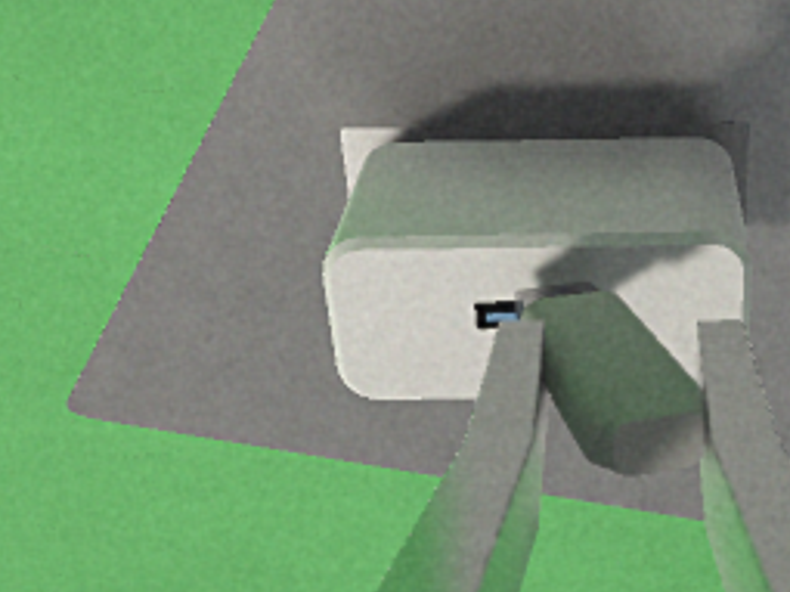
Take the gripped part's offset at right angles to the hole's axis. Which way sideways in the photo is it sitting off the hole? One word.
right
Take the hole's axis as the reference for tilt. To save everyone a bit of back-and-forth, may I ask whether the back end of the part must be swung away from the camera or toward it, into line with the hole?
Away
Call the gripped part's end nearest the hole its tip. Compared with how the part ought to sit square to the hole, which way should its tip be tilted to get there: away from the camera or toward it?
Toward it
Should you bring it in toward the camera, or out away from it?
Out away from it
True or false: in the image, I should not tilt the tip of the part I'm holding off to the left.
True
